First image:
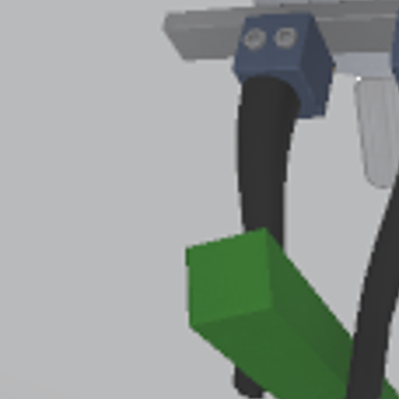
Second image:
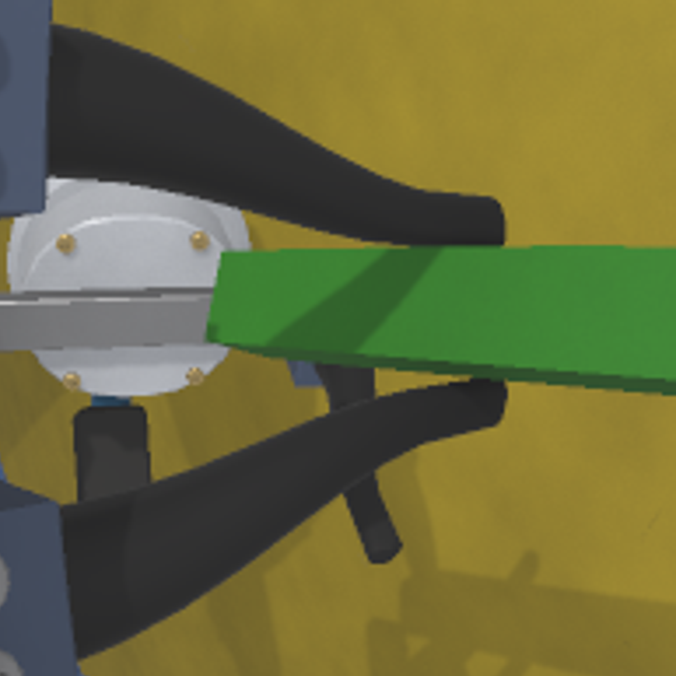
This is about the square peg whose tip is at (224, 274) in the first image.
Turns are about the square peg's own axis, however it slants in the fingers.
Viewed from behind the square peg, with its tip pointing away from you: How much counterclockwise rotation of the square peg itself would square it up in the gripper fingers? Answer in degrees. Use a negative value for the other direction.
+15.3

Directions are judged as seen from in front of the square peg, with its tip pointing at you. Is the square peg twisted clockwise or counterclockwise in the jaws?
Counterclockwise

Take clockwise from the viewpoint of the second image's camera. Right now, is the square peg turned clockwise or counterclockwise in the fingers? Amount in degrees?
Clockwise, 15.3 degrees
